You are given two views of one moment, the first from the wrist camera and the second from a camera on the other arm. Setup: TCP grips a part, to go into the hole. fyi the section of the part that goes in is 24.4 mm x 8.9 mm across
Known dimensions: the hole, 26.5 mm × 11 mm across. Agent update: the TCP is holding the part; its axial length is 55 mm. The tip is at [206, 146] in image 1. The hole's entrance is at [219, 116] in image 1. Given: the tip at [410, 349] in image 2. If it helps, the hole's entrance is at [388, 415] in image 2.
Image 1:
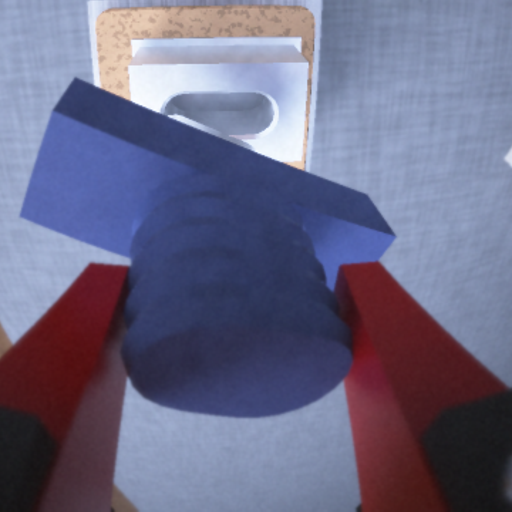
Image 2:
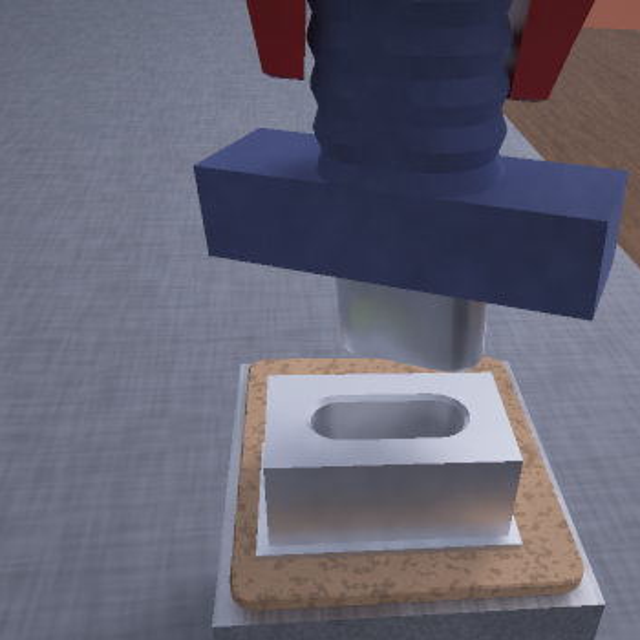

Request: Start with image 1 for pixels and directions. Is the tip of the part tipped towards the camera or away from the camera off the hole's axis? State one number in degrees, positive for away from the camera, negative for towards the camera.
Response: -0.3
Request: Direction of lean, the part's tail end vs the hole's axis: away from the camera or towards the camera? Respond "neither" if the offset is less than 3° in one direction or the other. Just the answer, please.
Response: neither
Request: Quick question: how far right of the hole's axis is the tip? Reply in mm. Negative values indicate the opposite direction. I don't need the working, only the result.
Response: -3
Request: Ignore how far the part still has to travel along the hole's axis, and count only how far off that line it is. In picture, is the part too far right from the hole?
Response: No
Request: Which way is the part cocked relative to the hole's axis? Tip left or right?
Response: Left
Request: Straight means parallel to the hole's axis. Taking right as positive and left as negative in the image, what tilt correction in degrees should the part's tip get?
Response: 3.7°
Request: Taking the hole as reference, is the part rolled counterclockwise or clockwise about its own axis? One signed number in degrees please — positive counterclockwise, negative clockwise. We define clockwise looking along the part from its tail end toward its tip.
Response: -26.9
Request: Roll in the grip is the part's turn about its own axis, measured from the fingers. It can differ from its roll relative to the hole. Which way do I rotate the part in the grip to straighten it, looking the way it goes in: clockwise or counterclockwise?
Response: counterclockwise
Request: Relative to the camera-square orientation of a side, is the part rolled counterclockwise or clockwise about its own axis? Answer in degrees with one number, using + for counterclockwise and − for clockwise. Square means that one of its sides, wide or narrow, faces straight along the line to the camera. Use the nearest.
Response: -33.4
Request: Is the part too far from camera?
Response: Yes
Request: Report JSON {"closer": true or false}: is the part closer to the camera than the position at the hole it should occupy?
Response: {"closer": false}
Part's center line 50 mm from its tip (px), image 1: [239, 345]
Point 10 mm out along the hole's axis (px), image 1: [221, 134]
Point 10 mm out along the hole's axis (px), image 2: [391, 366]
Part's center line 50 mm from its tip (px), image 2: [409, 5]
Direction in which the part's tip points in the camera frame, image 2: [0.00, 0.80, 0.61]
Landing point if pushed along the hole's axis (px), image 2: [406, 409]
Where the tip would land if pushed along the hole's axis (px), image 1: [206, 122]
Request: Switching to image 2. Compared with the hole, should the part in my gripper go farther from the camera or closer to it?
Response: It should go closer to the camera.
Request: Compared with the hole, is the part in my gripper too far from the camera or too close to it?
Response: It's too far from the camera.
